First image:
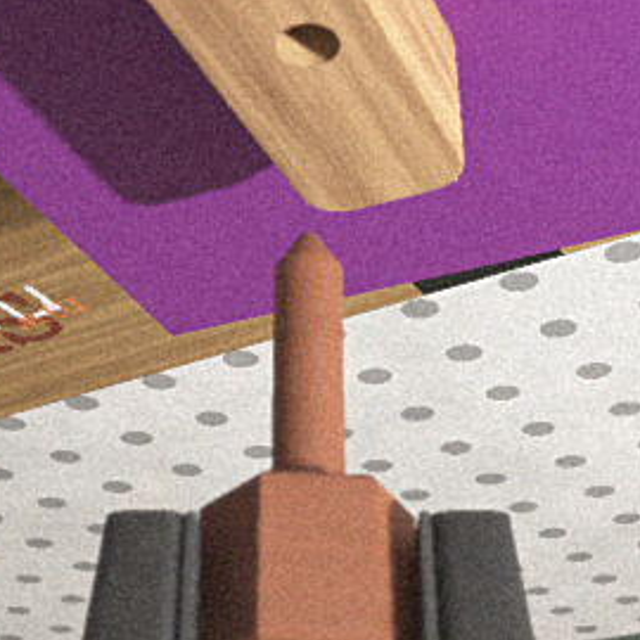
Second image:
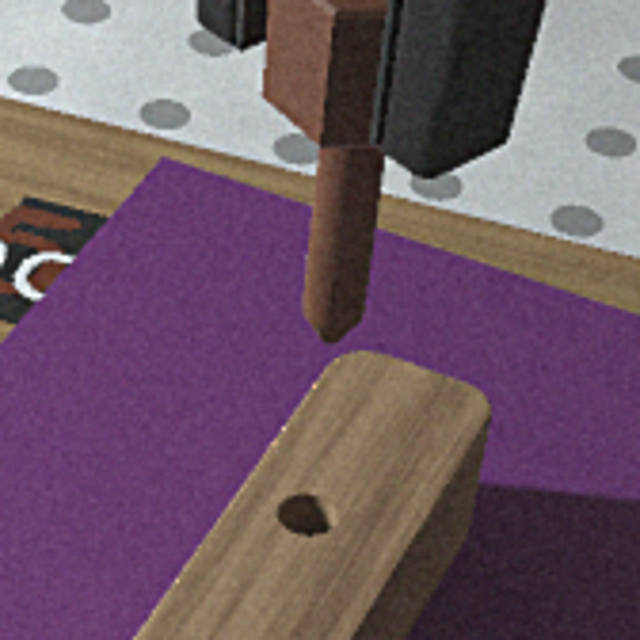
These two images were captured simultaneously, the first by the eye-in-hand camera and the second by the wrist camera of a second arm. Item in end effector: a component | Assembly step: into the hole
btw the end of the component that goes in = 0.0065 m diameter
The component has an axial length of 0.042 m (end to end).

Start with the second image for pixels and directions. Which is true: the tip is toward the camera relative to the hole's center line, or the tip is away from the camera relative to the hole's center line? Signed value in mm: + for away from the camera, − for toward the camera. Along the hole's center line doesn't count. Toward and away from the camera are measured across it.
0
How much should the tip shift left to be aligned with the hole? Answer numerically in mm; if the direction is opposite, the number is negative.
0
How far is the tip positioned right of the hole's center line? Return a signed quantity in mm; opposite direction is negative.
0
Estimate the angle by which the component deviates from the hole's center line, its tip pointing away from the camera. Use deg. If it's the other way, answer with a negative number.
0
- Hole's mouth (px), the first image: (308, 45)
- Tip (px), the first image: (308, 236)
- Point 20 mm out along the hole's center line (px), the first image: (308, 197)
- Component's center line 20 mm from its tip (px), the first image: (308, 424)
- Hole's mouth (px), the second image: (307, 514)
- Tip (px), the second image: (329, 340)
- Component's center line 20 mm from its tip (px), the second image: (349, 174)
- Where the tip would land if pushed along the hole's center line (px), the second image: (308, 513)
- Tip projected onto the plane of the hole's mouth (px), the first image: (308, 46)
